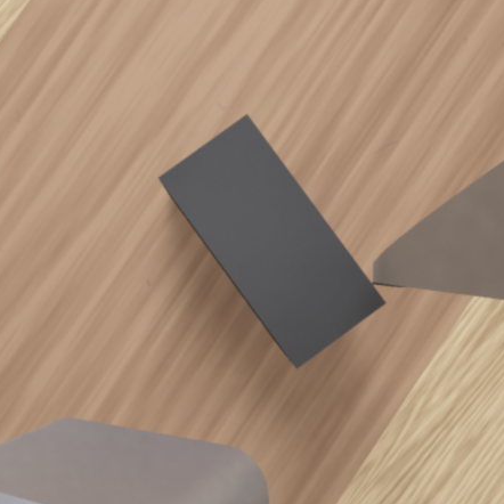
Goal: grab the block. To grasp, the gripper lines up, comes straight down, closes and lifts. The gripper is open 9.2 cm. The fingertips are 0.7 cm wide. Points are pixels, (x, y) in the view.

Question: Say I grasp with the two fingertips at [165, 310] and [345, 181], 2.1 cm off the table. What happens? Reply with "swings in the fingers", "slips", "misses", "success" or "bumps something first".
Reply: success
